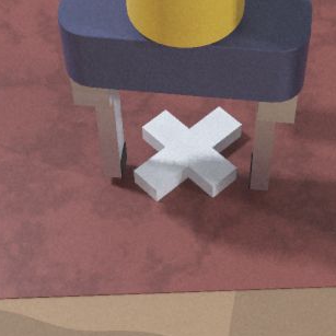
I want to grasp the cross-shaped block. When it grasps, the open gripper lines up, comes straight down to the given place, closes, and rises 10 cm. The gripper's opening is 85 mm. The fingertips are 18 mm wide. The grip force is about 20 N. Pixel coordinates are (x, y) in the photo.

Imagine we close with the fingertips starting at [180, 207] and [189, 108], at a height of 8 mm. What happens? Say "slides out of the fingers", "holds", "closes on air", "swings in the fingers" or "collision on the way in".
holds
